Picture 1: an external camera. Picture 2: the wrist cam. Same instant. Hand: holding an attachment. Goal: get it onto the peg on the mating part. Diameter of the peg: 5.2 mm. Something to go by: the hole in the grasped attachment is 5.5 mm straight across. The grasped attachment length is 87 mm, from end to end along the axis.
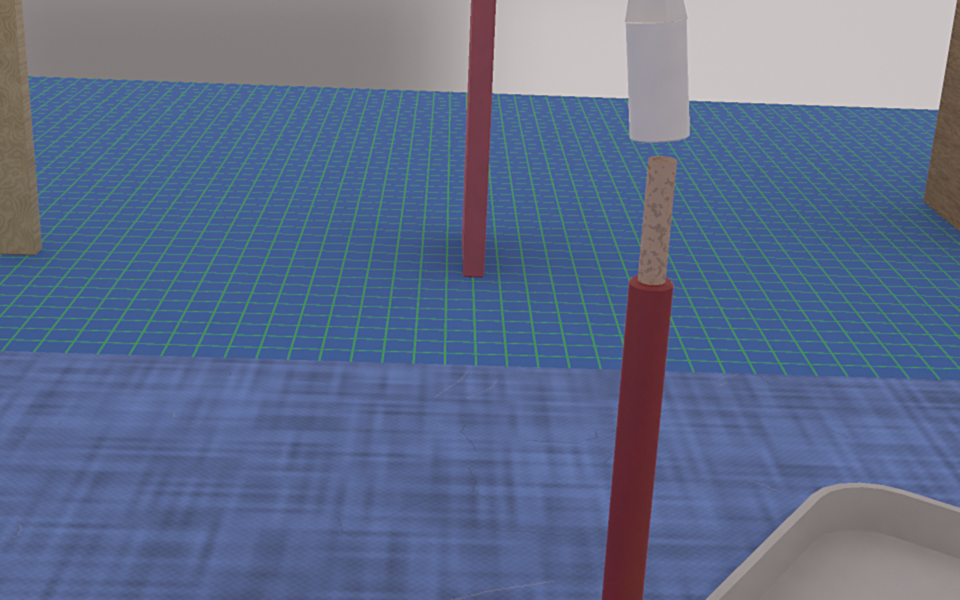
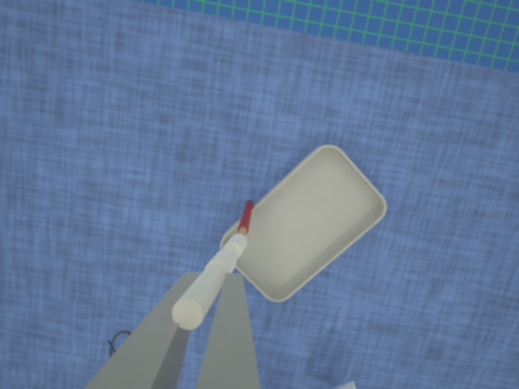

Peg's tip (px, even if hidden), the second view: x=240, y=241

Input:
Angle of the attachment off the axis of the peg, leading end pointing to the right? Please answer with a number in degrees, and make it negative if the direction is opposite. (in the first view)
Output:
+7

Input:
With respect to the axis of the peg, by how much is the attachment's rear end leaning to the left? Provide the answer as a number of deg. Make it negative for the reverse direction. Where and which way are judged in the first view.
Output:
+7

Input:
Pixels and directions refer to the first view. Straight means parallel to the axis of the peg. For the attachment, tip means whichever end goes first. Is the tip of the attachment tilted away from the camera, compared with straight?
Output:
No

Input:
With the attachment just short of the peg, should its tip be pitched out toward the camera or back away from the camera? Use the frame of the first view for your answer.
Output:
Back away from the camera
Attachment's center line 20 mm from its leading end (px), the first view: x=656, y=27
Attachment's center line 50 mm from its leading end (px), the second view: x=218, y=270
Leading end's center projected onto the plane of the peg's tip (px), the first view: x=657, y=158
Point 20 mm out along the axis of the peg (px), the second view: x=237, y=252
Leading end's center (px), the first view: x=659, y=137
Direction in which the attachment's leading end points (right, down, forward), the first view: [0.07, 0.96, 0.28]

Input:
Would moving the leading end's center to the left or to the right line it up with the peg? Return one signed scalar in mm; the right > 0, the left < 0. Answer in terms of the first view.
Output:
+1

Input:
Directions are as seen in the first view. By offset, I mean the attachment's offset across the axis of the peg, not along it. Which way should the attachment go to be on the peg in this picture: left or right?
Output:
right
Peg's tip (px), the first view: x=662, y=159
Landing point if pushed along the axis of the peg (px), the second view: x=239, y=239
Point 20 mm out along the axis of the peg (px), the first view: x=672, y=50
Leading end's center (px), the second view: x=238, y=241
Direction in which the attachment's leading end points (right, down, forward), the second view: [0.10, -0.07, 0.99]

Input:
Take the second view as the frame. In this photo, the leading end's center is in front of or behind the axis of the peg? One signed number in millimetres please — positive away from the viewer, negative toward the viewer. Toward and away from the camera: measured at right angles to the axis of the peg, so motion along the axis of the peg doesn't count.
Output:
-1
